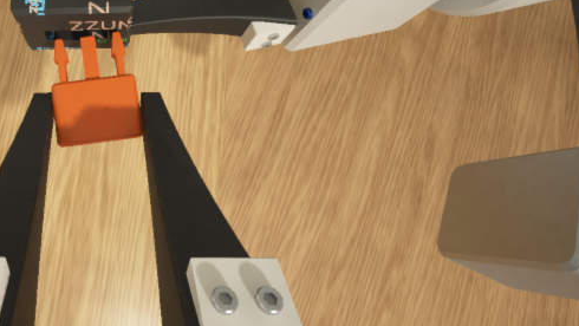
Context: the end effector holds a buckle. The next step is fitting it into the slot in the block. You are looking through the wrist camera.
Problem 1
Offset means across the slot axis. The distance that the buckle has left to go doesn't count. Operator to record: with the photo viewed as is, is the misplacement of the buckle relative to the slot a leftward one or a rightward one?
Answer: Rightward

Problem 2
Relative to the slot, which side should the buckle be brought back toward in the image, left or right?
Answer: Left

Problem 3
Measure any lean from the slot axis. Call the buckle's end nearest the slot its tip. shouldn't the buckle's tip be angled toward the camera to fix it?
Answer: no

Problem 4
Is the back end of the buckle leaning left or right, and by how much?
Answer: Right, 7°
